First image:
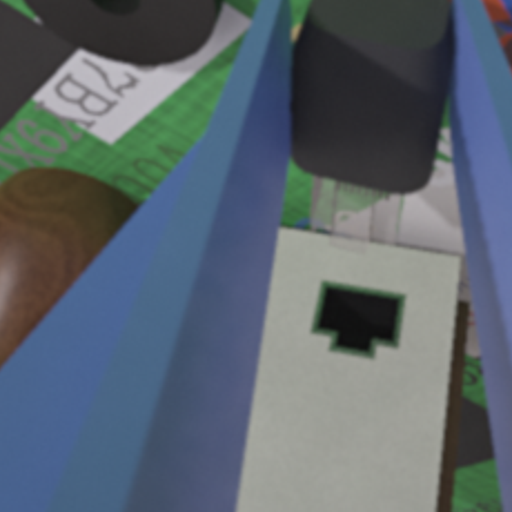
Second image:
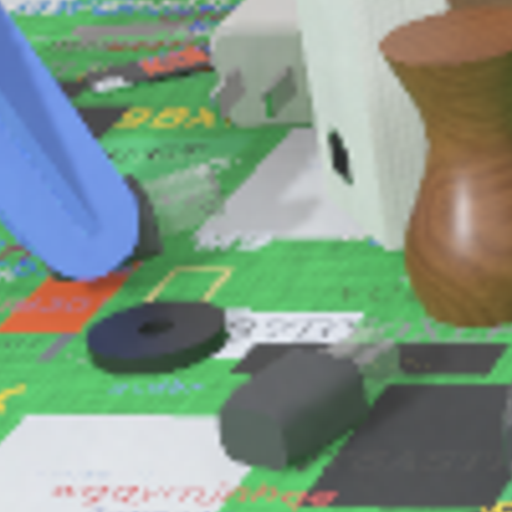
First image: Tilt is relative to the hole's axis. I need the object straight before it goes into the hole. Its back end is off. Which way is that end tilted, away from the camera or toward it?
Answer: Away from the camera.
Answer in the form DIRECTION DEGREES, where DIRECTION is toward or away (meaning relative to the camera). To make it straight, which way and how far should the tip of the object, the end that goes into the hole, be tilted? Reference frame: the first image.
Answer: away 4
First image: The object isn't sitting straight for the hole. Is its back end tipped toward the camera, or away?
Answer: Away
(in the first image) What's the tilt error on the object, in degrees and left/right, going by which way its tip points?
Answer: 4° left
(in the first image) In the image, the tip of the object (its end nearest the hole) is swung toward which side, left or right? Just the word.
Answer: left
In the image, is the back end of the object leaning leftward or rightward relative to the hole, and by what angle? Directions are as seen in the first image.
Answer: Rightward, 4°
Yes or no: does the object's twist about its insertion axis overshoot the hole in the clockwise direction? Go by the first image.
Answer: Yes
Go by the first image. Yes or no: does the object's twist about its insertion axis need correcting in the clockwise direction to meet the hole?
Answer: No
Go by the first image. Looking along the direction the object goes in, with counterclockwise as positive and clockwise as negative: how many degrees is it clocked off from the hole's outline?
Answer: -3°
